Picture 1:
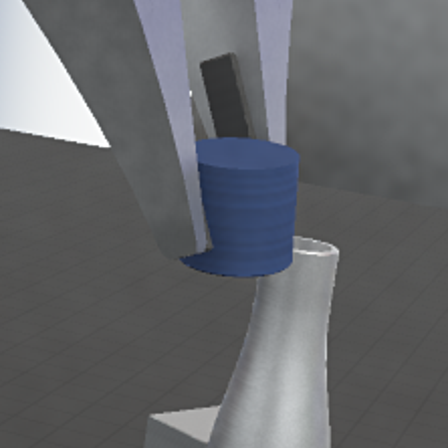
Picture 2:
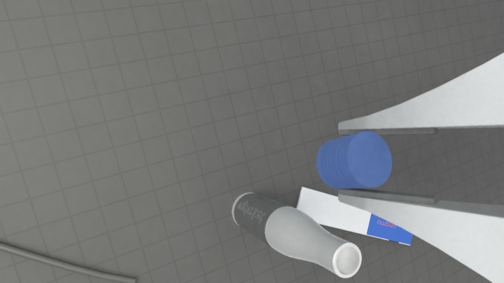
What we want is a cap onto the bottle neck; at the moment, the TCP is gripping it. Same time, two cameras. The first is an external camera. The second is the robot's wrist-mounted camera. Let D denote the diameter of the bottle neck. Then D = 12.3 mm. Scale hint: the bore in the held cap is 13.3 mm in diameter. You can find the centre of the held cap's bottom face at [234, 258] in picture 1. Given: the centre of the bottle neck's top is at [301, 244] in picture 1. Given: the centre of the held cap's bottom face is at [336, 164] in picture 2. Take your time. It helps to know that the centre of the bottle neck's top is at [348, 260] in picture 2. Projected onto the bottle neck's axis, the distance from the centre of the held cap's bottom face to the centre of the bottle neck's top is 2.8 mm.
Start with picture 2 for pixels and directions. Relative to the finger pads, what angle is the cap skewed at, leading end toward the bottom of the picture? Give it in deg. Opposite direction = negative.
+9
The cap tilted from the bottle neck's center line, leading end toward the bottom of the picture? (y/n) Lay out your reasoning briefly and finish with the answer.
Leading end at [336, 164]
10 mm back along its center line: [357, 161]
If it were straight, that would be at [357, 166]
The difference has a component of 4.8 px toward the top of the picture
At about 3.22 px/mm, that's 4.8 / 3.22 = 1.5 mm
Its tail end leans asin(1.5 / 10) = 9° that way, so its leading end points toward the bottom of the picture
=> Yes
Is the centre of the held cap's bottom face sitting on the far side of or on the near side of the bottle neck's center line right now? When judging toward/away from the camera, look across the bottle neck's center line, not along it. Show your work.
Picture 2: leading end at [336, 164], bottle neck at [348, 260]
Picture 1: leading end at [234, 258], bottle neck at [301, 244]
Let g be the gap along the axis, d the offset away from picture 2's camera, and s the offset downward in picture 2
s ≈ -30.2 mm
In picture 2 it looks -14.8 mm out along the axis: 0.67 g + 0.73 d + 0.13 s = -14.8
In picture 1 it looks -3.5 mm out along the axis: 0.98 g + 0.13 d + 0.13 s = -3.5
Solving: g = 2.7 mm, d = -17.4 mm
=> Near side
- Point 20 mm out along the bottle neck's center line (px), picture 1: [320, 123]
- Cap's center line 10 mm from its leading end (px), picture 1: [238, 192]
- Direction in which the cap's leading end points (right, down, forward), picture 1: [-0.02, 0.96, 0.29]
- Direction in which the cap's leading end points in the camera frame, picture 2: [-0.39, 0.15, 0.91]
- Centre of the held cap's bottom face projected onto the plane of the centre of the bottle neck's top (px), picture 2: [331, 163]
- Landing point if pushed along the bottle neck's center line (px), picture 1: [231, 277]
